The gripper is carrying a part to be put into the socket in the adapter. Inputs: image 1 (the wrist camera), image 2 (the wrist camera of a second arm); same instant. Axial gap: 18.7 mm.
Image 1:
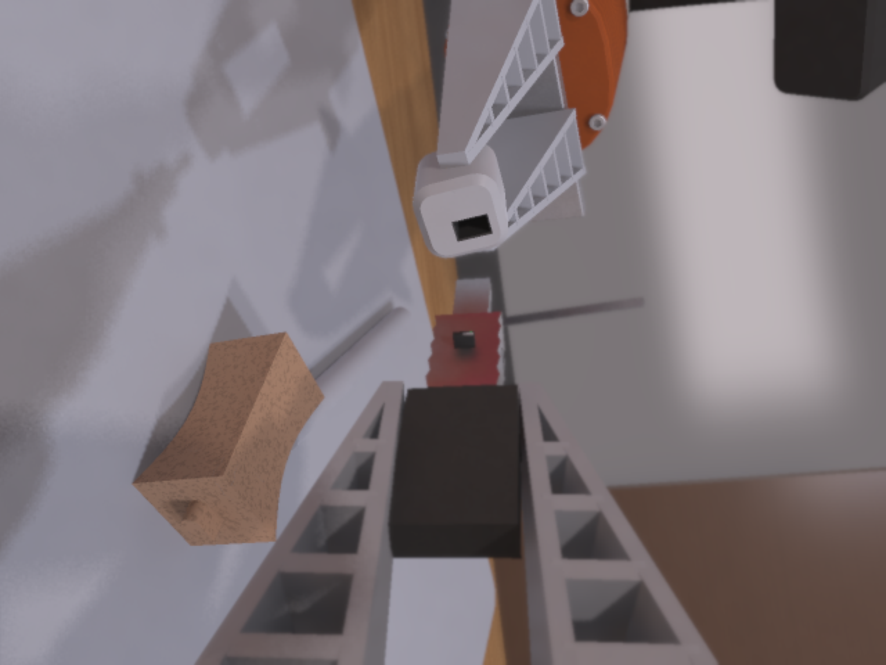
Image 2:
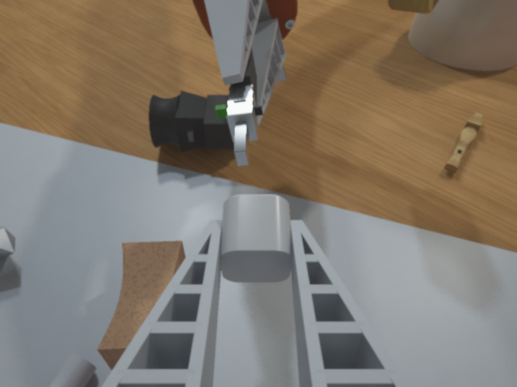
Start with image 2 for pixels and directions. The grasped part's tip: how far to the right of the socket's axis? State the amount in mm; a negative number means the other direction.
-2.5
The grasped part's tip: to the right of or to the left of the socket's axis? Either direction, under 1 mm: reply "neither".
Left
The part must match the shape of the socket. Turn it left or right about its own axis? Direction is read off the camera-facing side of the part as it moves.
Right
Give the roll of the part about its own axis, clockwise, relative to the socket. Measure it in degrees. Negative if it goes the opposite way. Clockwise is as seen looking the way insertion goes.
9
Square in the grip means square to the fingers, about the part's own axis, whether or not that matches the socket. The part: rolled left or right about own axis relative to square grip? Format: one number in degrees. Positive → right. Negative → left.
7
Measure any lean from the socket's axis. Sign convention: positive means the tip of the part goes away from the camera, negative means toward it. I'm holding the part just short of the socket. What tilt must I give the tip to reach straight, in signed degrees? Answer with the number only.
3
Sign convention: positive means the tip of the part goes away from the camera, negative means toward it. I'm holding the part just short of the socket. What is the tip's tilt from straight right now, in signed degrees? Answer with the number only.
-3
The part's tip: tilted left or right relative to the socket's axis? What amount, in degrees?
0°
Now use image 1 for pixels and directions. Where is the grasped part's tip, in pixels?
(474, 286)
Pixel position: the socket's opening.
(472, 227)
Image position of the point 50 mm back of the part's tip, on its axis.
(457, 492)
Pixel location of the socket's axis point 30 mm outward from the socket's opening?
(472, 309)
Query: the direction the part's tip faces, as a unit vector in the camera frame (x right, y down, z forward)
[0.09, -0.62, 0.78]
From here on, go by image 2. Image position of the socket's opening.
(248, 206)
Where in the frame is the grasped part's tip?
(241, 158)
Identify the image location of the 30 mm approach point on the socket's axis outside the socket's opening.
(249, 132)
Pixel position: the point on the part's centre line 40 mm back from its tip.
(243, 85)
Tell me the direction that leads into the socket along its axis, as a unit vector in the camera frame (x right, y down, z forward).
[0.00, 0.79, -0.61]
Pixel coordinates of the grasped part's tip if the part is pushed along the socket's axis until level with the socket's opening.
(240, 206)
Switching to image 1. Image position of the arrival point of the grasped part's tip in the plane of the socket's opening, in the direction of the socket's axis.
(473, 237)
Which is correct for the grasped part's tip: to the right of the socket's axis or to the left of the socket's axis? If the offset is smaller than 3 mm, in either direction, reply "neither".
neither
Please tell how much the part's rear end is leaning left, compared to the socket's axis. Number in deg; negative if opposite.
3
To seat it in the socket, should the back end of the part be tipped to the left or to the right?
right
